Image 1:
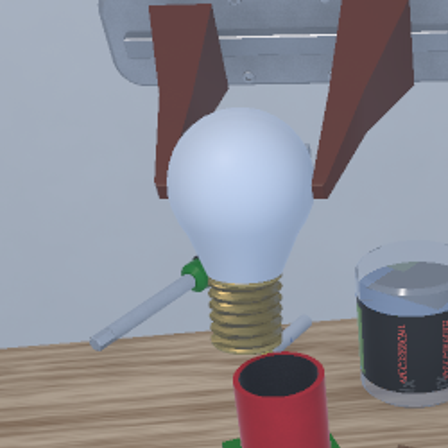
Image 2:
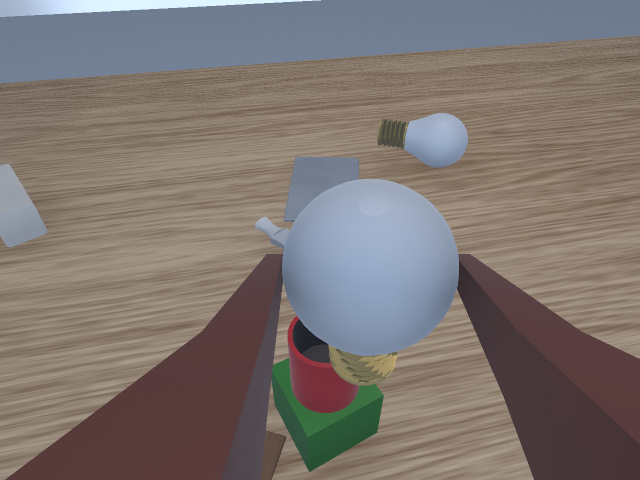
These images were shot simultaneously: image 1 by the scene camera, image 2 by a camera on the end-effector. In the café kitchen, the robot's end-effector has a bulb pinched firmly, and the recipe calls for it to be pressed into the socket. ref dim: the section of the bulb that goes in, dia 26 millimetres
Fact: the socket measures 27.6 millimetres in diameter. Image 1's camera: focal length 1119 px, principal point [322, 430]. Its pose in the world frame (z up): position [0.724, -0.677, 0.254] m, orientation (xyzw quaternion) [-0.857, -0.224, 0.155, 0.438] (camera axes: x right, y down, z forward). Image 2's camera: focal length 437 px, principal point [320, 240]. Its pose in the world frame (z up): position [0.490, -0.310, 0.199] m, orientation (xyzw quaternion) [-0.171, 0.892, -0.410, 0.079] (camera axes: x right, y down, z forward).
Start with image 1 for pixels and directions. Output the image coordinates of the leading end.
[246, 342]
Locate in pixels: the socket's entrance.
[278, 375]
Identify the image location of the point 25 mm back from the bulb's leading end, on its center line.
[244, 274]
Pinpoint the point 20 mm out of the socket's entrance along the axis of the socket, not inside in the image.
[272, 324]
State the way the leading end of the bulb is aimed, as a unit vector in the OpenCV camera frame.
[0.00, 0.90, 0.44]
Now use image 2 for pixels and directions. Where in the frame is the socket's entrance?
[325, 334]
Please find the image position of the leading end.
[362, 354]
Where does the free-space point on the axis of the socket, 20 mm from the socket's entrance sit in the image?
[326, 301]
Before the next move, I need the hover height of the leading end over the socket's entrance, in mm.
5
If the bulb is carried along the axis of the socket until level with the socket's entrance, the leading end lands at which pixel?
[361, 361]
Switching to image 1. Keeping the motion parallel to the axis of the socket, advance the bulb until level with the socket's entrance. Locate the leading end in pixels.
[248, 354]
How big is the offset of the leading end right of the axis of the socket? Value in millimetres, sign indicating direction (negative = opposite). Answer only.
-10
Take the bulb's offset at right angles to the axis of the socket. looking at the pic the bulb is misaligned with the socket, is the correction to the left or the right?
to the right
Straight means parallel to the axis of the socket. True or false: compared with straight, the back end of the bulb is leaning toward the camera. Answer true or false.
false
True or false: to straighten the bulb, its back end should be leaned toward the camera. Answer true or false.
true
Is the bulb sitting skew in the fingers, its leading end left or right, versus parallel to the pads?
left
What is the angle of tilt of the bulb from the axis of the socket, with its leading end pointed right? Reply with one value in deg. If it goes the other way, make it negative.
-5
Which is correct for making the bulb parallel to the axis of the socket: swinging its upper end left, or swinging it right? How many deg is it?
5° left
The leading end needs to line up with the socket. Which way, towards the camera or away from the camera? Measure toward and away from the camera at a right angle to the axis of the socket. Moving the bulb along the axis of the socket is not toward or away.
towards
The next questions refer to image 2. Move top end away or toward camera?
away
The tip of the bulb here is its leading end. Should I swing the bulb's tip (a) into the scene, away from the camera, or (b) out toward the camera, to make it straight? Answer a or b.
b
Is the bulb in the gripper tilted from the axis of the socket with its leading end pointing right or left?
right
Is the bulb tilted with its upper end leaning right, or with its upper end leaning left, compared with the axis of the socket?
left
